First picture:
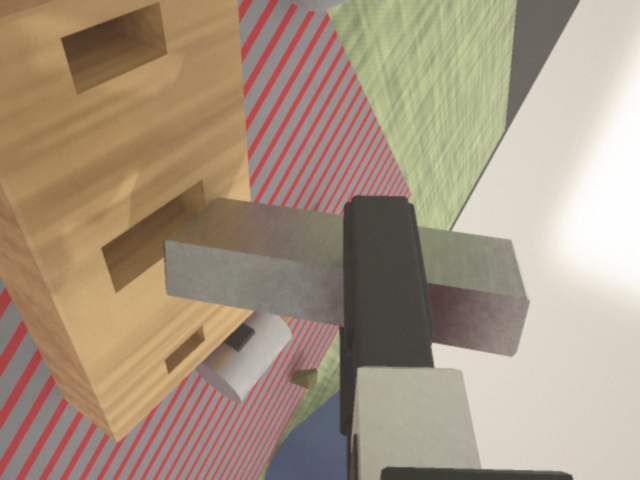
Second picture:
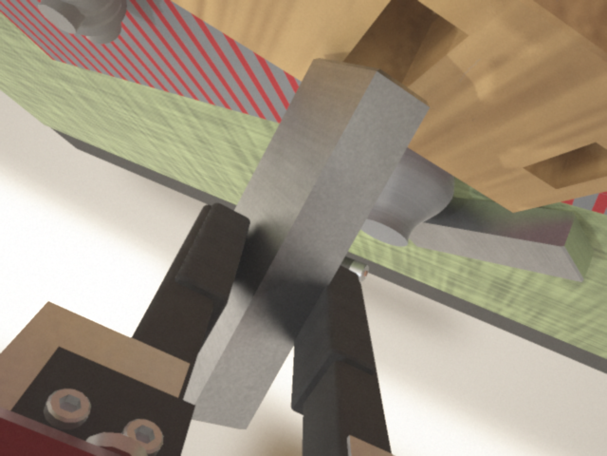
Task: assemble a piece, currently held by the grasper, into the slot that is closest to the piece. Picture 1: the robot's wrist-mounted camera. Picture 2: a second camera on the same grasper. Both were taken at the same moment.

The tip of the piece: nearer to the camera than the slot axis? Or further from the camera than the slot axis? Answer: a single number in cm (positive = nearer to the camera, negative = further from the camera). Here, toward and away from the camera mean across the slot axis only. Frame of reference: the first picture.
-0.42

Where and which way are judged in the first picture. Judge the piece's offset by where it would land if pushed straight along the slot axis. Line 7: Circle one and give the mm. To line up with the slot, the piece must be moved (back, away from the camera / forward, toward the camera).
Forward, toward the camera, 4.2 mm

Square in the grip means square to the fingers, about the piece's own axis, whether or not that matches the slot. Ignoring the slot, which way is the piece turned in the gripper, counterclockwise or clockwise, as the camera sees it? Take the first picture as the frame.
It's turned clockwise in the gripper.

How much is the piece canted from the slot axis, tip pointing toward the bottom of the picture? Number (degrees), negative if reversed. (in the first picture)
19

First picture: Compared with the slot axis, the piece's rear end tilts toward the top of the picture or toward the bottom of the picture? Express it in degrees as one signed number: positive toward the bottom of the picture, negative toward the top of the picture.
-19

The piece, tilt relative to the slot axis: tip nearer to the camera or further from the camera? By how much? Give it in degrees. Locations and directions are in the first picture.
11° nearer

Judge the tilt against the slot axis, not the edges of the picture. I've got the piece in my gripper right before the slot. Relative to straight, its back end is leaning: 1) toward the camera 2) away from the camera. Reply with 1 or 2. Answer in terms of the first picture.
2

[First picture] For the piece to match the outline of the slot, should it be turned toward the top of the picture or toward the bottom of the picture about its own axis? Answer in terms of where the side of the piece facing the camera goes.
Down

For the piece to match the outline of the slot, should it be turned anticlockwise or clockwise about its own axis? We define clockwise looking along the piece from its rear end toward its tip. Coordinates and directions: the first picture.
Anticlockwise
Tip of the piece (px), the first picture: (191, 241)
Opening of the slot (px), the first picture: (160, 234)
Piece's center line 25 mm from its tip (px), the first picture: (285, 256)
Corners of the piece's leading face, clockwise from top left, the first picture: (163, 241), (213, 200), (213, 241), (165, 289)
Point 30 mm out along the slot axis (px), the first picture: (252, 287)
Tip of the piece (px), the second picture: (368, 77)
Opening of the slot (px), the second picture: (396, 51)
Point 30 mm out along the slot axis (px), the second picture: (335, 171)
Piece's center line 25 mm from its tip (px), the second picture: (312, 179)
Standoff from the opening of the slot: 0.61 cm
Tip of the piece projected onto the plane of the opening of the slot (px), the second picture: (380, 54)
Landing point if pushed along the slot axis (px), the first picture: (174, 232)

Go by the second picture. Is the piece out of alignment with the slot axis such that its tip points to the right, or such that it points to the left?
Right

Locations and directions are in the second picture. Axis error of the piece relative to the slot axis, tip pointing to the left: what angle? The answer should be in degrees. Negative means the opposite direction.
-2
